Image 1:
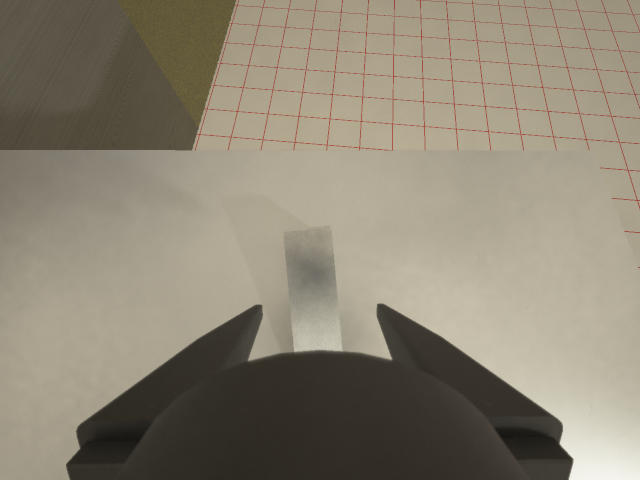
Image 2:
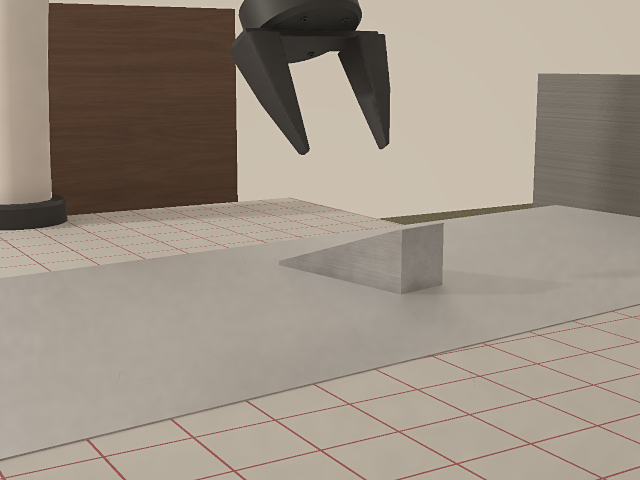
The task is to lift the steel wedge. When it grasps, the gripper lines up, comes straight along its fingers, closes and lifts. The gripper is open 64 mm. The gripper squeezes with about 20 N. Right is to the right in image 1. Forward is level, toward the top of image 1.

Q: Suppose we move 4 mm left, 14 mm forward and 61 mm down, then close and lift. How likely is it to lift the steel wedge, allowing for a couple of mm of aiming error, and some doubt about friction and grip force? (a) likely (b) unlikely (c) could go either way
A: c
